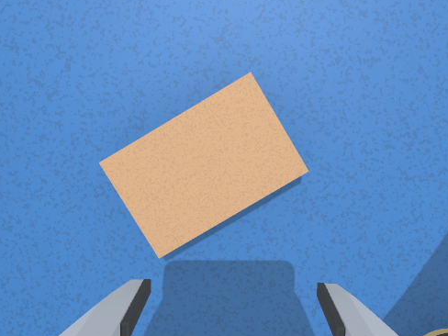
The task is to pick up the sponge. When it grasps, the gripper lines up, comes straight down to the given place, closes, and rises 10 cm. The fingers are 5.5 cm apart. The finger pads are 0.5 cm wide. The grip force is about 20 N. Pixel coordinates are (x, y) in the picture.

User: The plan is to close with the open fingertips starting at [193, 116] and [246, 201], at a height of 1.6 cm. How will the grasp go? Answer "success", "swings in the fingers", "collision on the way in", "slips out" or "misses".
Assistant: collision on the way in
